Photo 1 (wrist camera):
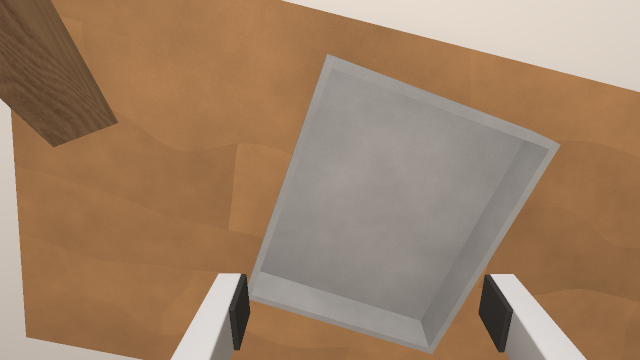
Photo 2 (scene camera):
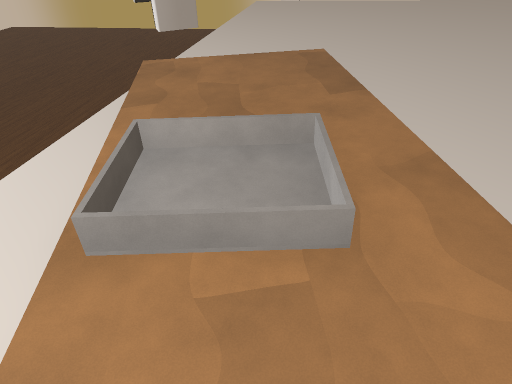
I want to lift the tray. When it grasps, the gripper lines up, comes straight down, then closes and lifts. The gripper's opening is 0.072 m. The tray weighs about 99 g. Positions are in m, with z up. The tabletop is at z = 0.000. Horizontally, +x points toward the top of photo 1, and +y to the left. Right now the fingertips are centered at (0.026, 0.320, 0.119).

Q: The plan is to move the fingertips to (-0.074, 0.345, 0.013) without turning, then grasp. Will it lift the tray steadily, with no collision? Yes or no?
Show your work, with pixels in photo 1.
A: Open fingertips: (254, 313) and (361, 314)
Their height above the table: 0.013 m
Way in: a finger hits the tray at (363, 333).
Answer: No
